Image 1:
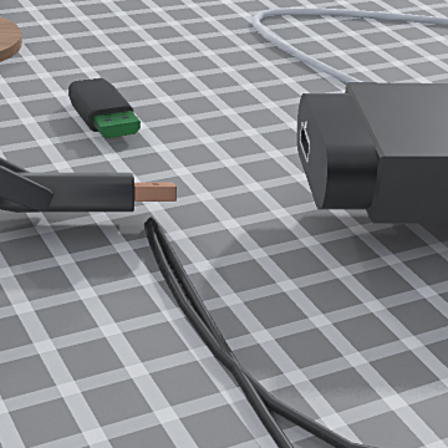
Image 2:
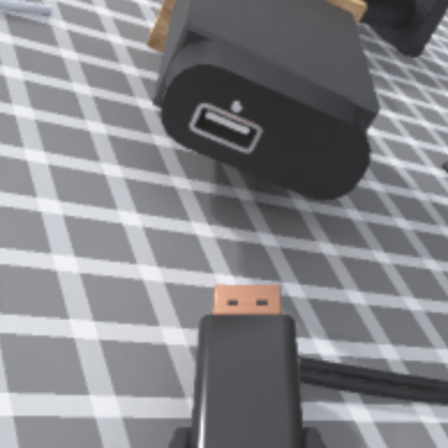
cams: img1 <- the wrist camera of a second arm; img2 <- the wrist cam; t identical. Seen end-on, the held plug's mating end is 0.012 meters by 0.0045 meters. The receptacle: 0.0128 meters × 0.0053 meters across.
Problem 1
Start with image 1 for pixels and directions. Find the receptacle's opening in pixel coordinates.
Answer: (304, 141)
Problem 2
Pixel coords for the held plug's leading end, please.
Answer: (175, 191)
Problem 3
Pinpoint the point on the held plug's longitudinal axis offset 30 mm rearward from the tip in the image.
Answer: (70, 191)
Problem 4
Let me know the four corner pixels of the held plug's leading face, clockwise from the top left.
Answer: (173, 182), (176, 185), (176, 201), (173, 197)
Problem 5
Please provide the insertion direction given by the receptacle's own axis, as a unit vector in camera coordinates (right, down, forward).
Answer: [0.99, -0.02, 0.12]
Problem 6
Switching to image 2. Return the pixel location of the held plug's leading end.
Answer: (247, 293)
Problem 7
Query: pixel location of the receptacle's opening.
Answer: (226, 128)
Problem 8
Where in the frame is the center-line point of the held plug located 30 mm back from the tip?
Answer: (247, 408)
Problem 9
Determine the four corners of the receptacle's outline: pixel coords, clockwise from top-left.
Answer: (202, 106), (258, 129), (248, 149), (193, 127)
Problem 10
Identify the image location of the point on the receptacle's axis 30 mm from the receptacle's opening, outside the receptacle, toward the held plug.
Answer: (222, 201)
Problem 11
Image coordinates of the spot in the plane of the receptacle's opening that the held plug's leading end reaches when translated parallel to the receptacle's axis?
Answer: (247, 187)
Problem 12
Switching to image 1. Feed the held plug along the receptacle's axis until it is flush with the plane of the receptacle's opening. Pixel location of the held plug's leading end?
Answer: (306, 191)
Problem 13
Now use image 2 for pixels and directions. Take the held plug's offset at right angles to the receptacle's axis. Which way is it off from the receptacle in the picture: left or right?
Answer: Right
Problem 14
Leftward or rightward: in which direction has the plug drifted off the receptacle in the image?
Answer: Rightward
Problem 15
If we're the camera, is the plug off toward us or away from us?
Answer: away from us
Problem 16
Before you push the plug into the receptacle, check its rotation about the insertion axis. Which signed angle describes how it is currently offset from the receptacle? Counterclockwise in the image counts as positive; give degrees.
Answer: +25°
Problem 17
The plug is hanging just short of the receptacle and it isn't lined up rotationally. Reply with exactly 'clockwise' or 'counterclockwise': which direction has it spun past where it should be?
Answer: counterclockwise
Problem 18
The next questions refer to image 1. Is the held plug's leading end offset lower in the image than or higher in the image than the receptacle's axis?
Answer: lower
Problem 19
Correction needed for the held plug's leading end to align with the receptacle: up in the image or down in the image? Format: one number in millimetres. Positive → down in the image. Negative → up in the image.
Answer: -15
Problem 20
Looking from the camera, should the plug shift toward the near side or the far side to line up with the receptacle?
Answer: Far side
